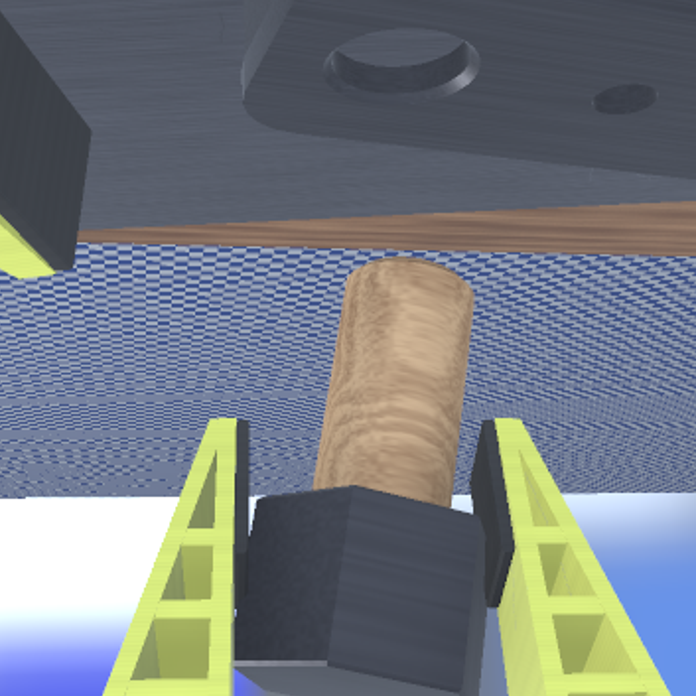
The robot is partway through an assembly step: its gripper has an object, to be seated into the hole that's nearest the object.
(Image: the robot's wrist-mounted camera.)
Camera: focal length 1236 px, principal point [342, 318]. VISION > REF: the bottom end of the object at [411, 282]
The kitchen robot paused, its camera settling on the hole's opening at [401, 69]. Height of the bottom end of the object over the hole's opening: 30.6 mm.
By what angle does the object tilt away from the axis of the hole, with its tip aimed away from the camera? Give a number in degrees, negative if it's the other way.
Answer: +8.9
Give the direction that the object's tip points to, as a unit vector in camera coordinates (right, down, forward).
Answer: [0.15, -0.90, 0.42]
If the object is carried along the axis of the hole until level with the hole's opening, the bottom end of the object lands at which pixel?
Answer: [400, 72]
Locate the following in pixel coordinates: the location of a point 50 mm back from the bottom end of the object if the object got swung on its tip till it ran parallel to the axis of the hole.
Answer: [431, 681]
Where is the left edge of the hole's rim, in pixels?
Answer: [331, 73]
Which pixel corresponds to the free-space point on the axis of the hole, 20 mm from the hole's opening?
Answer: [408, 204]
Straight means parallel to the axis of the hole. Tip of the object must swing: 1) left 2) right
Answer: 1
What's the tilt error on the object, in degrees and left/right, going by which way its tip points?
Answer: 9.6° right
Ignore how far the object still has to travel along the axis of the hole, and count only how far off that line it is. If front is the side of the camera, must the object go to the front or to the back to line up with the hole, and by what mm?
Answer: To the front, 1.0 mm.
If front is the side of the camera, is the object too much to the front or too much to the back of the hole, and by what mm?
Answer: Too much to the back, 1.0 mm.
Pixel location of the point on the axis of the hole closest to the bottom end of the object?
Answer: [412, 280]
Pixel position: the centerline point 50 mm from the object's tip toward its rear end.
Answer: [357, 671]
